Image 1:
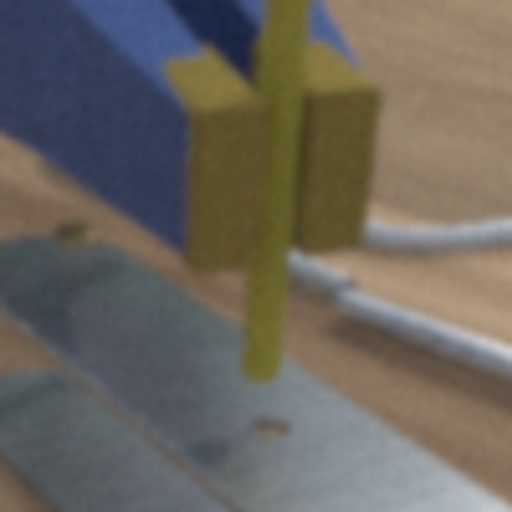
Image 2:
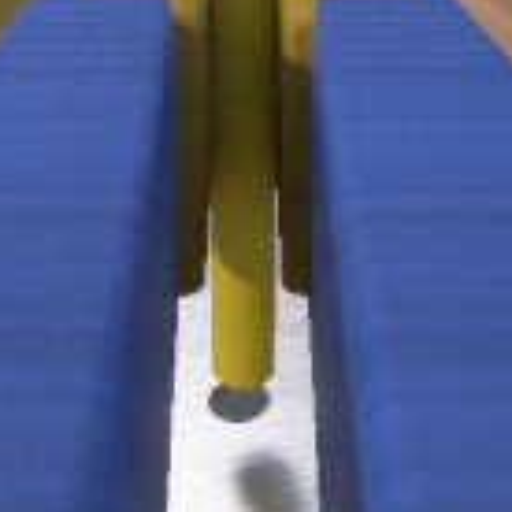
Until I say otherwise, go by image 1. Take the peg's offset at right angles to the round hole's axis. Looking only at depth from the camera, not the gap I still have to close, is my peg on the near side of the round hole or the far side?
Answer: It's on the far side.
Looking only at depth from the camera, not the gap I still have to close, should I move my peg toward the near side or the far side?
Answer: Toward the near side.
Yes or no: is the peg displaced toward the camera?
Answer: No
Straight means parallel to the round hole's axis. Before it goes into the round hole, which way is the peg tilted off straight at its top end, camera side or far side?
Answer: Camera side
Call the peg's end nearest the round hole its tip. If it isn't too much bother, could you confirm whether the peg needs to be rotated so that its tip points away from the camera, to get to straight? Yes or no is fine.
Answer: No
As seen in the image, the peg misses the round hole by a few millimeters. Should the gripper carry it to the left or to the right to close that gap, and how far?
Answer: To the right, 2.0 mm
